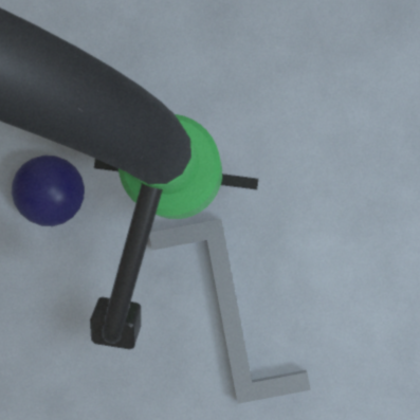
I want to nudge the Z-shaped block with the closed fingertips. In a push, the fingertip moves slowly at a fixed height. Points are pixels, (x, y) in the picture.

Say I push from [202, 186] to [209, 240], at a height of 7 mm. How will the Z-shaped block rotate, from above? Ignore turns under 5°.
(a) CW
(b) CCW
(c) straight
c
